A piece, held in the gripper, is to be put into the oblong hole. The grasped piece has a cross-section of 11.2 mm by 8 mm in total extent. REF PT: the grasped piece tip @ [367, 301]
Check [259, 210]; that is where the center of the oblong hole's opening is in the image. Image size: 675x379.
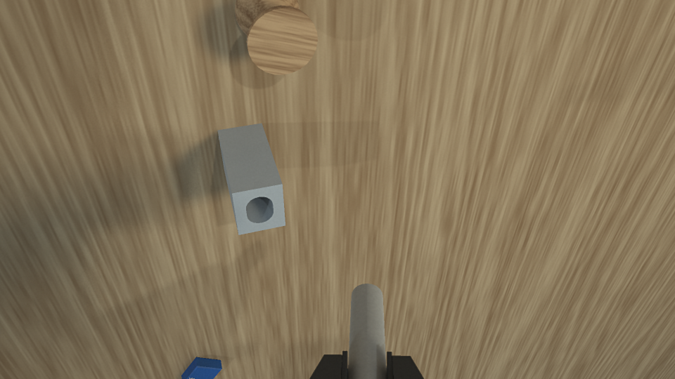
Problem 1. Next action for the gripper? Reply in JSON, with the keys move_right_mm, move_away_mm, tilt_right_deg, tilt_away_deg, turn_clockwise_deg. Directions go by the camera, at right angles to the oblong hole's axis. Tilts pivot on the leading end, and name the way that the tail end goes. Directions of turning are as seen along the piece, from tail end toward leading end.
{"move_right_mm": -21.3, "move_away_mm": 16.5, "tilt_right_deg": 15, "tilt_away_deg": 21, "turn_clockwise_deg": 0}
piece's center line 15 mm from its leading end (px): [367, 341]
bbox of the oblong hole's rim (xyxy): [246, 196, 273, 223]
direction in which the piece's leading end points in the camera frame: [0.05, -0.41, 0.91]
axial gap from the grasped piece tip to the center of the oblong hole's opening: 62 mm
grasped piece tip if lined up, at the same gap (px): [301, 361]
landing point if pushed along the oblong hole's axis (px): [307, 157]
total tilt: 26°
